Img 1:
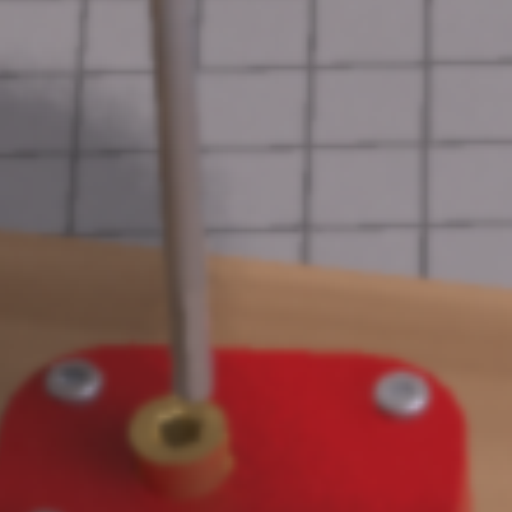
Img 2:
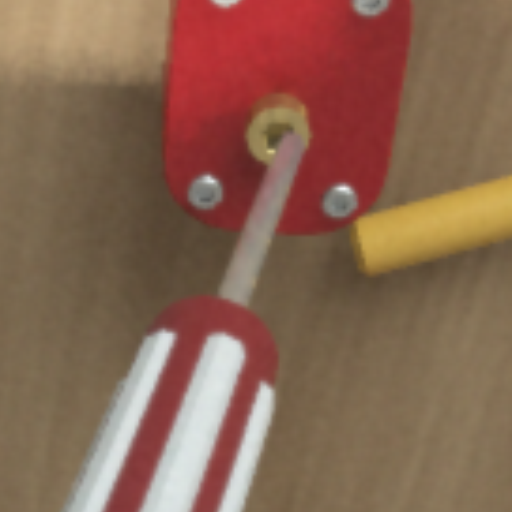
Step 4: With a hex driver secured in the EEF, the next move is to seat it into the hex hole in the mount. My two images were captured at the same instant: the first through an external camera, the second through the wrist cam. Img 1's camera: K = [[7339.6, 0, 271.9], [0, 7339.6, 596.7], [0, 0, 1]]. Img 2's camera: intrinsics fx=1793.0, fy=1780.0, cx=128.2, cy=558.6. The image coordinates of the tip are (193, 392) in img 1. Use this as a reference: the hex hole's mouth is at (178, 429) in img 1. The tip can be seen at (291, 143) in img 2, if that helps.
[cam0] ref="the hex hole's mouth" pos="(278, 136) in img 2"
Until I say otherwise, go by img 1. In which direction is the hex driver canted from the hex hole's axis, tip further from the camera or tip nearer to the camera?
nearer

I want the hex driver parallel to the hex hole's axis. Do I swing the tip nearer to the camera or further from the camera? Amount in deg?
11.8° further

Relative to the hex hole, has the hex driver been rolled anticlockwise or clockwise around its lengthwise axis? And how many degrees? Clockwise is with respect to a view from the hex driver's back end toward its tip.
Hard to tell from this view: probably between 18.0° clockwise and 15.0° anticlockwise. I'd look again from closer, or from another side.

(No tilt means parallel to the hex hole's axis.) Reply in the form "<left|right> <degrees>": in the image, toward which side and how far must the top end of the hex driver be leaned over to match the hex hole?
left 2.1

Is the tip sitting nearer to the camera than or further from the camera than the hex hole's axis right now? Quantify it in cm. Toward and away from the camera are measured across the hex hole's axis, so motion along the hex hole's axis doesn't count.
0.14 cm nearer

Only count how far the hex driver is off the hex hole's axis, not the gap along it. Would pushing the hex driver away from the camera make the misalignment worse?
No
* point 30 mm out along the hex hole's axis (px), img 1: (149, 143)
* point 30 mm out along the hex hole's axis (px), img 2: (291, 259)
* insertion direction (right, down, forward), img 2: [0.02, -0.62, 0.79]
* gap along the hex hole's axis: 0.52 cm
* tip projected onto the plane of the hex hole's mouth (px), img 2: (289, 124)
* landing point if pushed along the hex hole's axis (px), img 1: (197, 440)
